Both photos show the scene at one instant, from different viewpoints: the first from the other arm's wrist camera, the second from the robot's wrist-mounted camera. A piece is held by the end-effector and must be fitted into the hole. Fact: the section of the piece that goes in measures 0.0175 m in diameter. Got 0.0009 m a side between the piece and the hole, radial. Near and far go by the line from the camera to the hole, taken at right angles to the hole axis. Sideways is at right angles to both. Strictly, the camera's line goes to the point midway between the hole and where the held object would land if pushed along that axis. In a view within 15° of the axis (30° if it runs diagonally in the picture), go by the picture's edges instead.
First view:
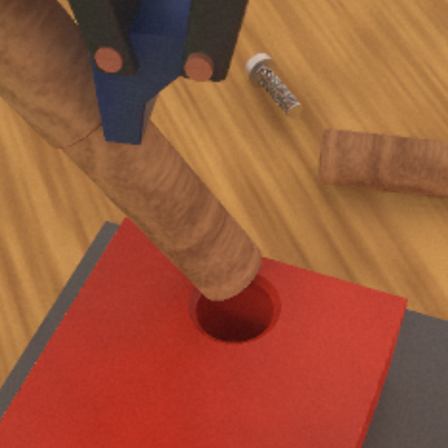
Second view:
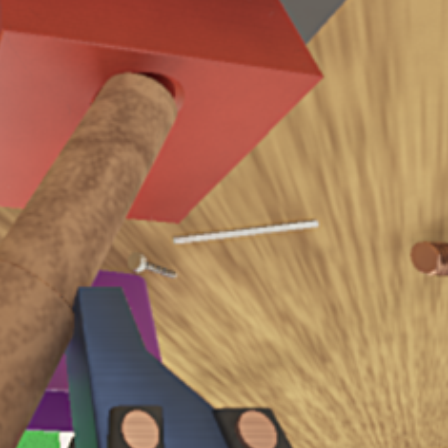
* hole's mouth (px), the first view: [234, 305]
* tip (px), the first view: [233, 273]
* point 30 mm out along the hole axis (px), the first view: [231, 221]
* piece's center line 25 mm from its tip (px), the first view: [171, 205]
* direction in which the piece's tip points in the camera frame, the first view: [0.54, 0.50, 0.68]
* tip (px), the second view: [140, 100]
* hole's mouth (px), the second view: [136, 103]
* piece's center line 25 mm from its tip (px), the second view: [94, 178]
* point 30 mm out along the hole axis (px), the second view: [164, 213]
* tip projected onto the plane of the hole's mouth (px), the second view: [136, 86]
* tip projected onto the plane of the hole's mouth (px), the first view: [233, 284]
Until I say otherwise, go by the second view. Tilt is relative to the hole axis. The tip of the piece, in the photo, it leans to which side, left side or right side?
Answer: right
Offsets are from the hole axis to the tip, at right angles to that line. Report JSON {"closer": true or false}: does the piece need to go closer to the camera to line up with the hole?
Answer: {"closer": false}
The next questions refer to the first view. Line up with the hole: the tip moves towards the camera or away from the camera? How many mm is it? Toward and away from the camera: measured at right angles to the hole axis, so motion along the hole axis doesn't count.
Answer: towards, 6.5 mm
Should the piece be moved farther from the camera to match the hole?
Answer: No
